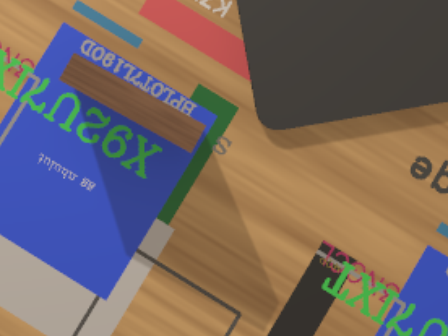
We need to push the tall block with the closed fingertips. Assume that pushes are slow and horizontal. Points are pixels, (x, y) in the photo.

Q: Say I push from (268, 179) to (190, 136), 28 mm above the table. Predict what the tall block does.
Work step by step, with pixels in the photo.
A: In the photo, it goes mostly left.
The center of mass is at (135, 105).
The push's line passes through the center of mass.
Pushing left, through the center of mass, slides it with almost no turn.
Answer: It slides along with almost no turn.
